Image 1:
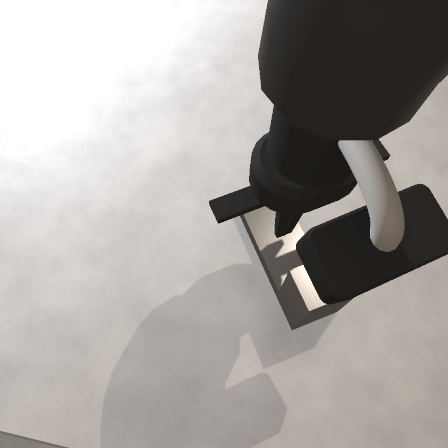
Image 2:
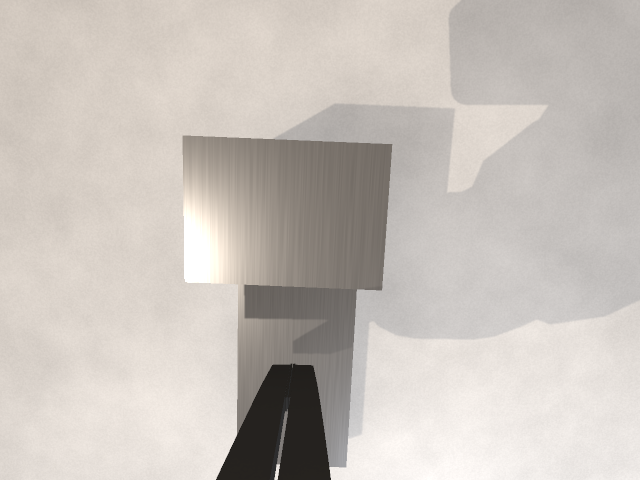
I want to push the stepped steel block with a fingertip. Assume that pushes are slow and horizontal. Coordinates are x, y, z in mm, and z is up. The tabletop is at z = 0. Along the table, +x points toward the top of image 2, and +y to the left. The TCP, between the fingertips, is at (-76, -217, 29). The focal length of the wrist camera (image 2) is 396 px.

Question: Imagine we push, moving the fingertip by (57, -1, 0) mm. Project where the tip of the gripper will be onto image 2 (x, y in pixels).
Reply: (294, 212)

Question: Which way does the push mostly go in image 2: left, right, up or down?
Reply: up

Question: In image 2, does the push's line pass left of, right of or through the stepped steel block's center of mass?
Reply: Through it

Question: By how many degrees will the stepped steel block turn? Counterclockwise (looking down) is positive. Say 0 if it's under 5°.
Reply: 0

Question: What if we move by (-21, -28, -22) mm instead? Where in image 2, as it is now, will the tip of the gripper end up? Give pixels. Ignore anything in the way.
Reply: (363, 391)
